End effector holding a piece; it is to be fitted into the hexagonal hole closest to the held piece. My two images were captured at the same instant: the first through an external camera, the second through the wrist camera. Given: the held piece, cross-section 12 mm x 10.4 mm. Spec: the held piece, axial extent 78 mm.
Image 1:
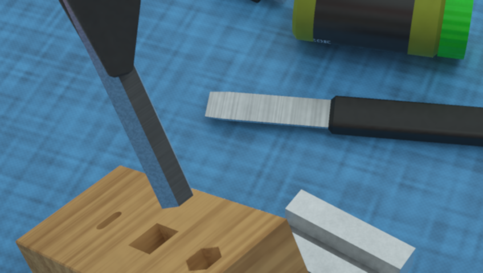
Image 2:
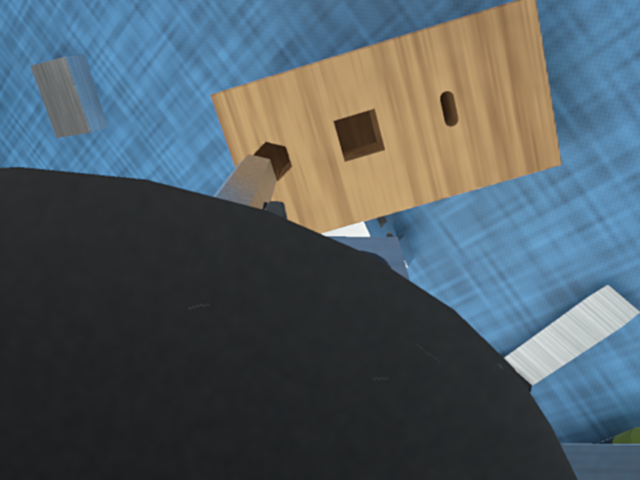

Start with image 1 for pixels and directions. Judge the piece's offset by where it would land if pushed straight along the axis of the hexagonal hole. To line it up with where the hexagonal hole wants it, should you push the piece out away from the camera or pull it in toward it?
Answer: Push out

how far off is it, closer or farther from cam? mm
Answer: closer, 2.8 mm

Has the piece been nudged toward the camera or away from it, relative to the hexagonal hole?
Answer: Toward it
